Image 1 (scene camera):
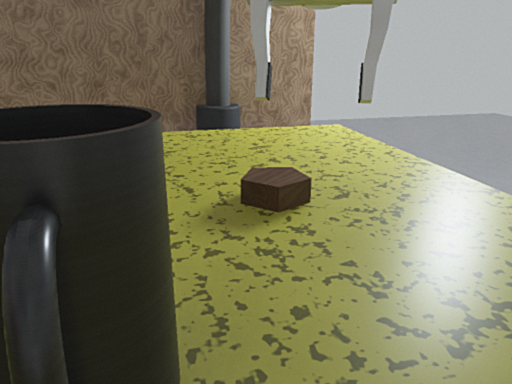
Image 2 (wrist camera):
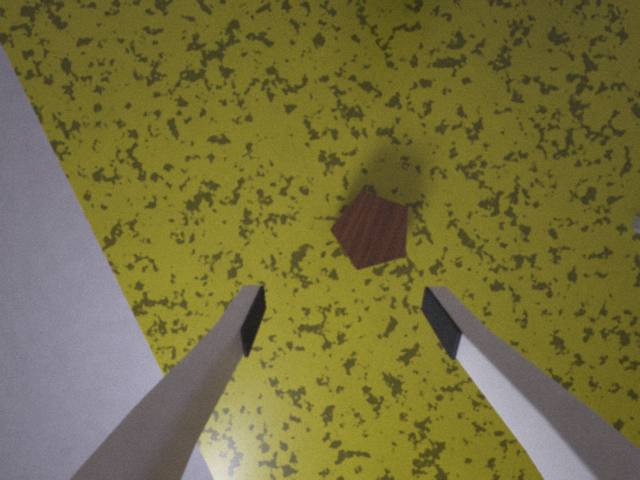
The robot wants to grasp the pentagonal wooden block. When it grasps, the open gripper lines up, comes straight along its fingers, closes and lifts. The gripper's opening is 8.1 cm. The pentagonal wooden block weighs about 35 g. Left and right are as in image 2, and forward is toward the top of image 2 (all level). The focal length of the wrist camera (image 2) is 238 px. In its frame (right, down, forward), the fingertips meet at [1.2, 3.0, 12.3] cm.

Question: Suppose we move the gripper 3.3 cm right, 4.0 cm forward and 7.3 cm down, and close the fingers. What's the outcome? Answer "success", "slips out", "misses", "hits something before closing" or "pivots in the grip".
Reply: success

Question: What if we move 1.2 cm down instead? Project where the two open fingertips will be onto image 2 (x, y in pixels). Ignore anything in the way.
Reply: [270, 291] and [413, 292]

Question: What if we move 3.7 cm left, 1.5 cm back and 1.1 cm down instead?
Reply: [206, 317] and [349, 319]

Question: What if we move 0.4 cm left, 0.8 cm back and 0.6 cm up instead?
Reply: [255, 316] and [419, 318]
